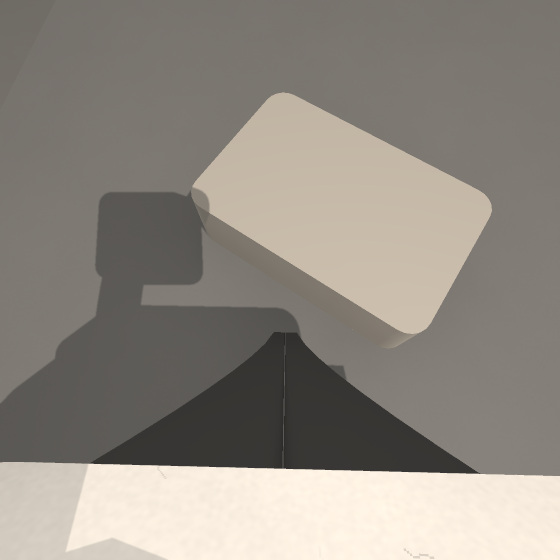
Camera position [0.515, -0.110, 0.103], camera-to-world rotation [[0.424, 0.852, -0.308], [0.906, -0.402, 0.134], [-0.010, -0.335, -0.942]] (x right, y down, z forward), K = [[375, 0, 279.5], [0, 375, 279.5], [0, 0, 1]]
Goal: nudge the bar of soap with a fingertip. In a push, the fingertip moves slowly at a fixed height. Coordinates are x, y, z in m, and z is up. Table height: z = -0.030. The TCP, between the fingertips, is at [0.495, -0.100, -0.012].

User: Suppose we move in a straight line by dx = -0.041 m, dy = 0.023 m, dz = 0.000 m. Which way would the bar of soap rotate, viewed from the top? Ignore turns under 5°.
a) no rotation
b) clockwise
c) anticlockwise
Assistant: b

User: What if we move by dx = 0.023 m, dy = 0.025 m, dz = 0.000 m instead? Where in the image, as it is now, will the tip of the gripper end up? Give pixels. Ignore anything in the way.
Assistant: [392, 371]
